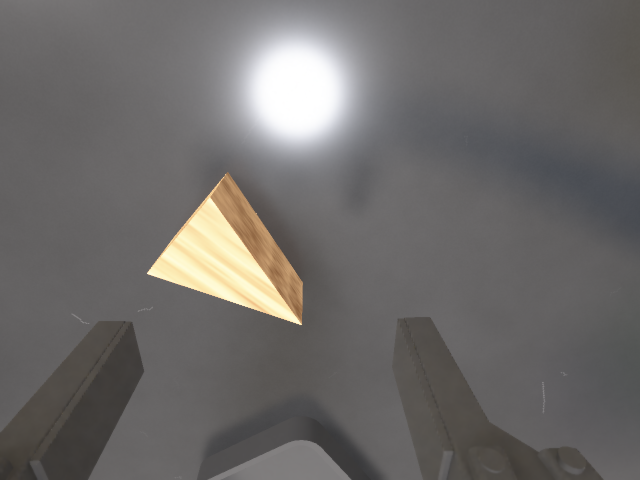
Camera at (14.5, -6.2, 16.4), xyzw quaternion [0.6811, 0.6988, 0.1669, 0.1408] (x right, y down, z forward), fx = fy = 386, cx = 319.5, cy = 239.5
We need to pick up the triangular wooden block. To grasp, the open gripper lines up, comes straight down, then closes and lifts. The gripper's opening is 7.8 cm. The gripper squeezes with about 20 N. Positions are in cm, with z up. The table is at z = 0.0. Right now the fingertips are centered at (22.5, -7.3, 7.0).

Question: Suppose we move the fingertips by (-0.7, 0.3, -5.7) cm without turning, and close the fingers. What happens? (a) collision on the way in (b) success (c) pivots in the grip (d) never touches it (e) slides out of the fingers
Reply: a

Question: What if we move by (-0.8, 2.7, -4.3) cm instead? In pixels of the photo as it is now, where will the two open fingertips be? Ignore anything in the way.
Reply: (246, 257) and (440, 256)

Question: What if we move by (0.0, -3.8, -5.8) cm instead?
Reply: (102, 255) and (281, 254)
